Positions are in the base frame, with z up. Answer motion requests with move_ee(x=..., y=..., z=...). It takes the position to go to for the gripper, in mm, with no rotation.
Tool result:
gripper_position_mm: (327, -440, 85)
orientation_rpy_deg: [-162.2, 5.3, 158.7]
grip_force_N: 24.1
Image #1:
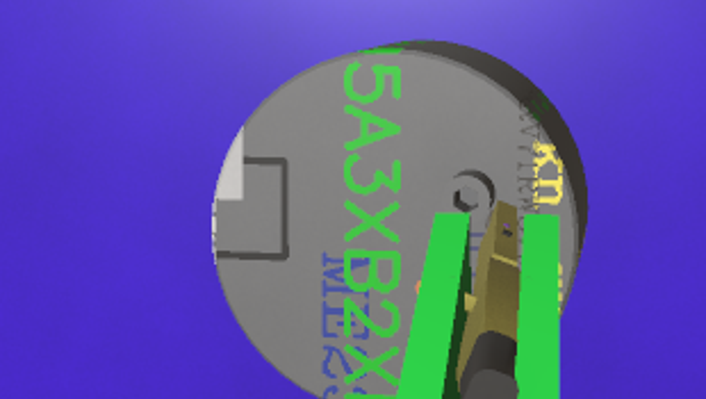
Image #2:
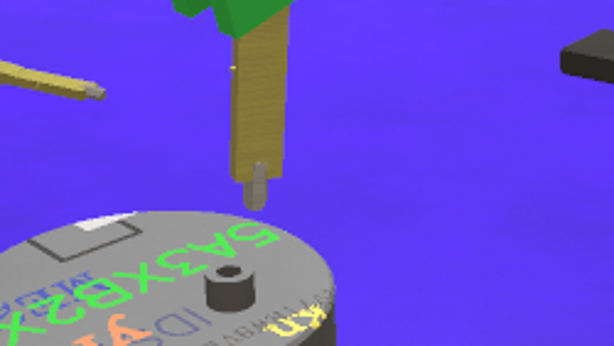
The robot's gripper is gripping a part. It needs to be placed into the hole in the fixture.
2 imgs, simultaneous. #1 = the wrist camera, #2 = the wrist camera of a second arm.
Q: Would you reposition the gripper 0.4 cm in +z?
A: move_ee(x=327, y=-440, z=89)
